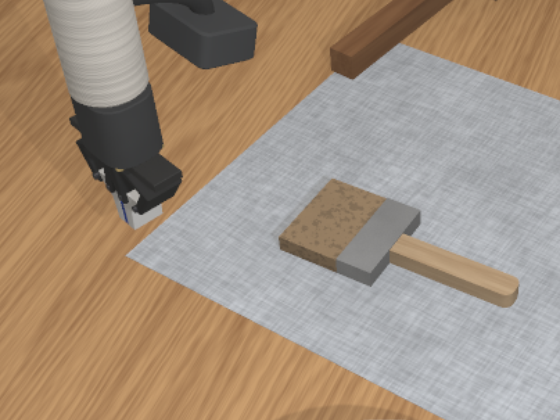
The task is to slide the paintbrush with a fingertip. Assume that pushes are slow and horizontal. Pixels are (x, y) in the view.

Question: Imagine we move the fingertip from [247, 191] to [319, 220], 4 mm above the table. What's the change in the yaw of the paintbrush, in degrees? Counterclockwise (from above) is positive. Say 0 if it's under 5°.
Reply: 0
